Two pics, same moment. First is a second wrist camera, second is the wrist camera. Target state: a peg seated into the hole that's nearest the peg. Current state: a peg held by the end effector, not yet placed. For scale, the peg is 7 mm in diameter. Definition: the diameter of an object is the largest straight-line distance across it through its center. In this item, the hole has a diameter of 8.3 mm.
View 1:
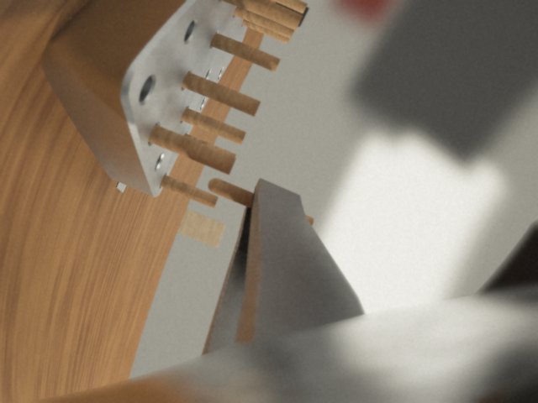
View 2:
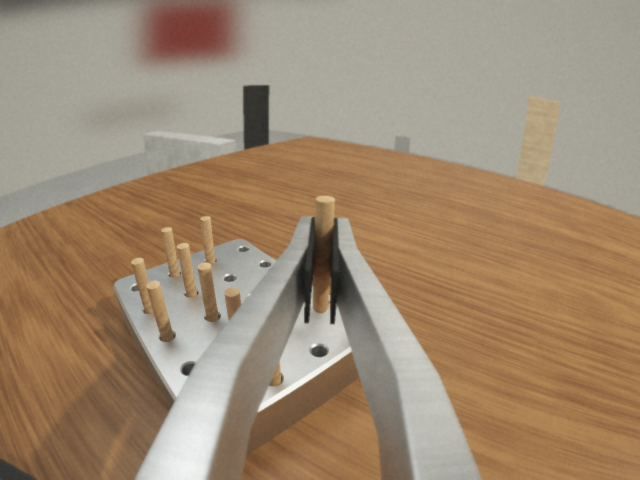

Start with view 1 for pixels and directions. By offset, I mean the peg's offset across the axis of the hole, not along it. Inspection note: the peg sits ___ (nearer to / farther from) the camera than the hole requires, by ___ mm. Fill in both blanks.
Nearer to, 1 mm
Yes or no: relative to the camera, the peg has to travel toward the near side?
No
